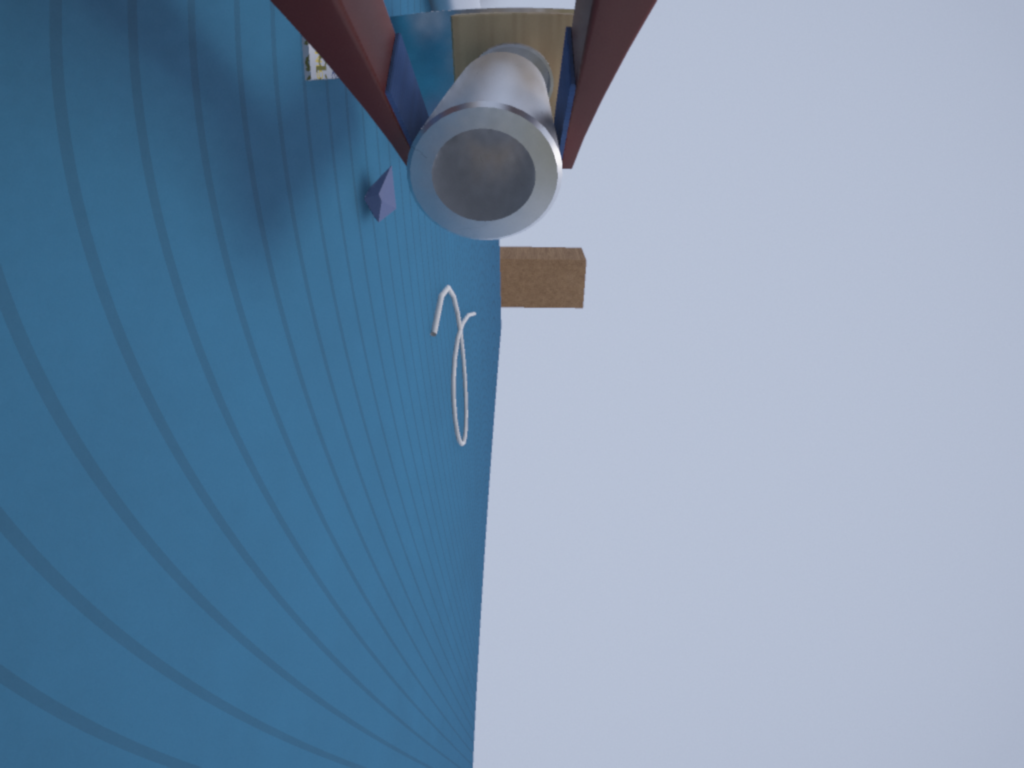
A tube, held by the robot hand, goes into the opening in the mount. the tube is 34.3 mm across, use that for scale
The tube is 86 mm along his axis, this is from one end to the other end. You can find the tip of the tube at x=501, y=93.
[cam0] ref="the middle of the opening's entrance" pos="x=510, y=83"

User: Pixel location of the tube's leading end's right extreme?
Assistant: x=546, y=93
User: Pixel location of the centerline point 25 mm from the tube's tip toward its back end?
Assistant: x=497, y=108
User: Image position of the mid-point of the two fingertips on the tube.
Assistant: x=491, y=144
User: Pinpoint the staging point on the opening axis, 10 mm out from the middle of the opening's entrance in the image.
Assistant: x=510, y=87
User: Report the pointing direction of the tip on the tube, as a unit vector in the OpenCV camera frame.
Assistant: [0.01, -0.76, 0.65]
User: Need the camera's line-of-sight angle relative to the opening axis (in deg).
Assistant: 11
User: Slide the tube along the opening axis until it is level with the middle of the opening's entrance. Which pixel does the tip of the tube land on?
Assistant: x=504, y=79
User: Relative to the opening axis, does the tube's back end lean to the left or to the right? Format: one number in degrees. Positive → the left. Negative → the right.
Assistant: 0
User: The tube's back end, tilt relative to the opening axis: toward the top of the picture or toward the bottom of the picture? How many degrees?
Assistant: 0°
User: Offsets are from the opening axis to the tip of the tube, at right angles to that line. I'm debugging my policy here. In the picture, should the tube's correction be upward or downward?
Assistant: Downward
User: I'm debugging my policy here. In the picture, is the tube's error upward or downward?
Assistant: Upward
